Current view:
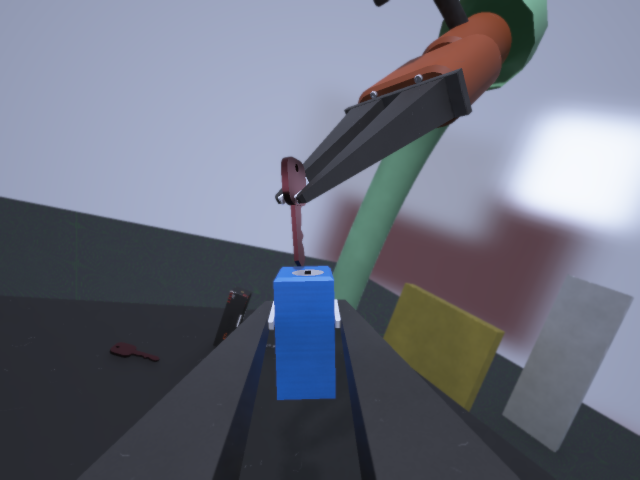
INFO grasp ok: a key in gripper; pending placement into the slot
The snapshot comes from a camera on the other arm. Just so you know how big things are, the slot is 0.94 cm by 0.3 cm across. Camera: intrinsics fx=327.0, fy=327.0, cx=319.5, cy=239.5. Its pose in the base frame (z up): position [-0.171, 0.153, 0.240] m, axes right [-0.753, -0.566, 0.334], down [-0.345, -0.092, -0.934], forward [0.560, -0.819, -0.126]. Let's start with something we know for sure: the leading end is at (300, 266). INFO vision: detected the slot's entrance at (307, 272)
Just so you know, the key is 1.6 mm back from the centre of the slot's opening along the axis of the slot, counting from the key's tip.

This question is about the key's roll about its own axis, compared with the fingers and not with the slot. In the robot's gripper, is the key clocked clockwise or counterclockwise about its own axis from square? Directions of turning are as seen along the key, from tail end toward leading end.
Counterclockwise
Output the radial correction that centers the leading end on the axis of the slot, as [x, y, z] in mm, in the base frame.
[-8.1, 4.8, 1.7]
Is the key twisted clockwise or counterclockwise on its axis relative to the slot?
Clockwise
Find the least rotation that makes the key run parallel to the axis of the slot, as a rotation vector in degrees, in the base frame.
[-2, -5, 2]
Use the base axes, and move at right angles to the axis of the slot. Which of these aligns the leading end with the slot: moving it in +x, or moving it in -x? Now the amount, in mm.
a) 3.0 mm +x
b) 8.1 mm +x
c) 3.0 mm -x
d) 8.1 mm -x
d
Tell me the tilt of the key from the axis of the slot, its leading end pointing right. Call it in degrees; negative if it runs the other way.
+3
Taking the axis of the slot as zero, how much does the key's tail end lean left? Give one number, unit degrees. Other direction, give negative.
+3
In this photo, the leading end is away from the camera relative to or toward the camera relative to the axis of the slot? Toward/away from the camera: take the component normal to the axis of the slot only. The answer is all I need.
Away
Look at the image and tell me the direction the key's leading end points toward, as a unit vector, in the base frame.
[-0.39, -0.13, -0.91]
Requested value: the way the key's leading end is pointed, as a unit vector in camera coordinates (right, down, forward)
[0.07, 1.00, 0.01]
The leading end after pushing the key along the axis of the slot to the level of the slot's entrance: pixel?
(300, 269)
